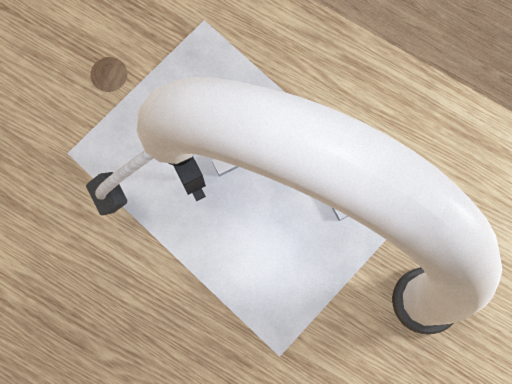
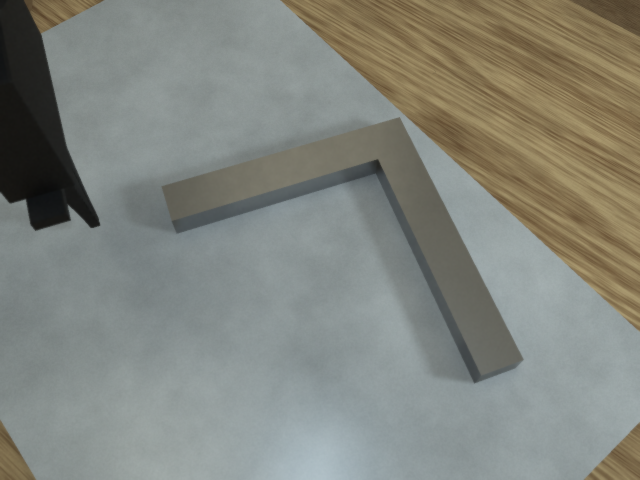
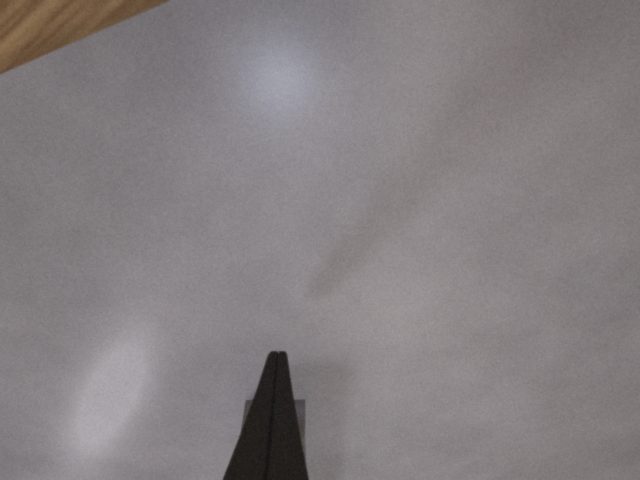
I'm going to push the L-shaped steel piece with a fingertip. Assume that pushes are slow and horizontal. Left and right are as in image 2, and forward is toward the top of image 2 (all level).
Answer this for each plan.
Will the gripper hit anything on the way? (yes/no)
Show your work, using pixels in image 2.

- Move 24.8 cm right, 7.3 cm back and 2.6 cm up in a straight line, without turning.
Path of the gripper's tip: [95, 223] to [594, 339]
Height above the table: 1.0 cm to 3.5 cm
Nothing is in the way.
Answer: no
